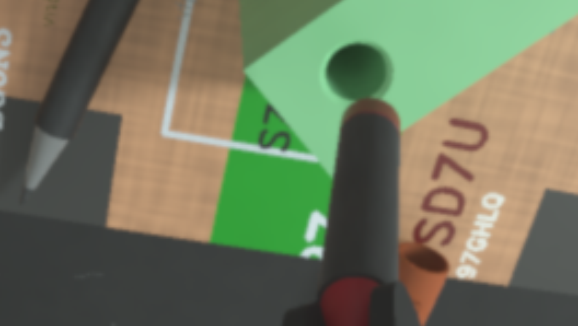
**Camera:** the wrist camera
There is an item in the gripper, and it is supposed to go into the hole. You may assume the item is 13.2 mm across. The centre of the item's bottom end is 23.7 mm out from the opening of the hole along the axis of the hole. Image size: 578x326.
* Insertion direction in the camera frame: [-0.15, -0.51, 0.85]
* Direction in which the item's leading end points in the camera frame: [0.03, -0.53, 0.85]

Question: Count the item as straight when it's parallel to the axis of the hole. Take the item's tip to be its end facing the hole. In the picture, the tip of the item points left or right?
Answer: right

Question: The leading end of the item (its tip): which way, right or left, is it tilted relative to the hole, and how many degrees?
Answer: Right, 10.2°
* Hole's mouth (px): [356, 74]
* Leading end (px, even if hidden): [370, 122]
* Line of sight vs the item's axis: 25.9 degrees
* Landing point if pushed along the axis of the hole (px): [356, 82]

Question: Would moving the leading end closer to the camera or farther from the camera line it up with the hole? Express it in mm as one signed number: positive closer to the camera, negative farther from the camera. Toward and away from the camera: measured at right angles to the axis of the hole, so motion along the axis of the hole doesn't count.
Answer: 2.0
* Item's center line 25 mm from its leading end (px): [366, 178]

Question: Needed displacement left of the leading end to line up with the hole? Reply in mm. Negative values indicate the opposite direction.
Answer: -0.8
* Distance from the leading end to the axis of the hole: 2.2 mm
